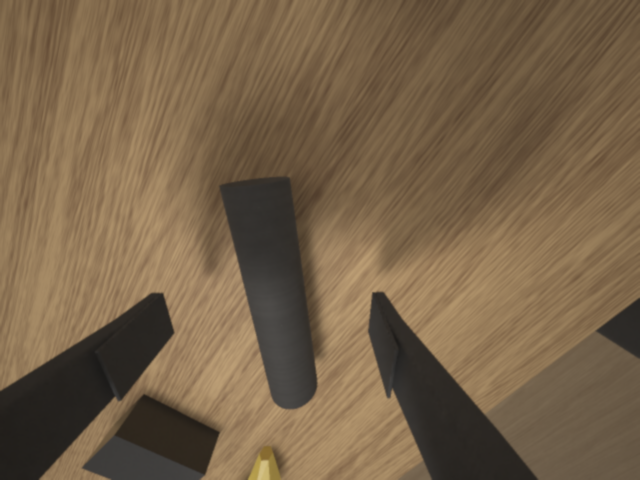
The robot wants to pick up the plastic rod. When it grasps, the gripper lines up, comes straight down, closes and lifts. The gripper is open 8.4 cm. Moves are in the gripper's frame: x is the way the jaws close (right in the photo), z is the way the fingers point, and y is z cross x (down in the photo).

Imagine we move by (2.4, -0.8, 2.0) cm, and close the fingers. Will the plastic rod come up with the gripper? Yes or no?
Yes
